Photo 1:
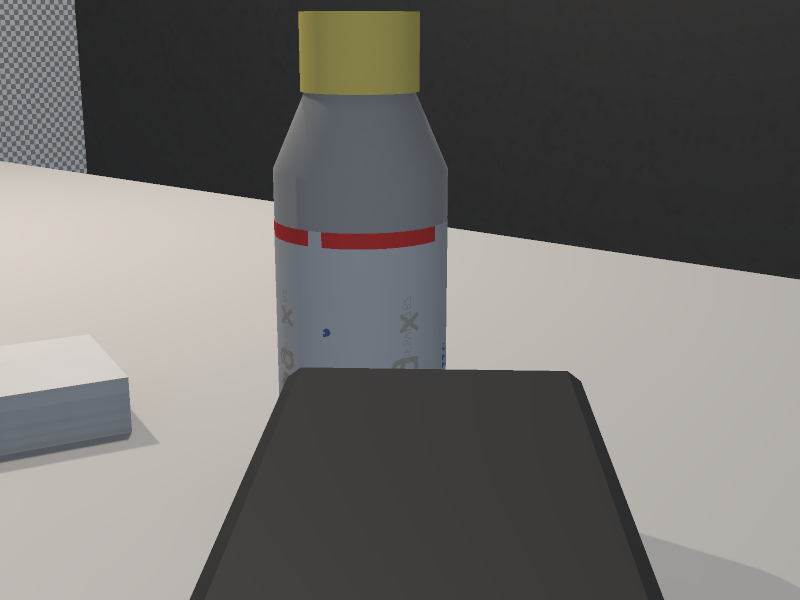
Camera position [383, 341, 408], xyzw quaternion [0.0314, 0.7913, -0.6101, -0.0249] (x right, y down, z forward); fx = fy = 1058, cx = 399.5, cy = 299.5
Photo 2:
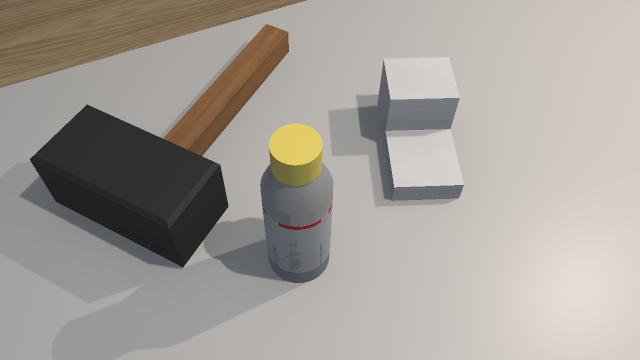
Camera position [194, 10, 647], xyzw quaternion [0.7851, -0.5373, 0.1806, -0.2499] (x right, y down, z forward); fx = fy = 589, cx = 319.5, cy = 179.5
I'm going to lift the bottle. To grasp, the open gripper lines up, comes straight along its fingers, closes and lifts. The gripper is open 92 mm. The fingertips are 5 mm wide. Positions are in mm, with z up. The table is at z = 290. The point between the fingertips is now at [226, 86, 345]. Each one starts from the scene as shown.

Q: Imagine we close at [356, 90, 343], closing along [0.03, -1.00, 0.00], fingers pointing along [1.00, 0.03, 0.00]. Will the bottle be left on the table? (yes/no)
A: yes

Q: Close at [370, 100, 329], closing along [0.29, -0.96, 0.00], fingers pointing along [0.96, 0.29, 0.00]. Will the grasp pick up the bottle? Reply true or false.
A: true

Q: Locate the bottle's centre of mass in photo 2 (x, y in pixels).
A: [297, 213]
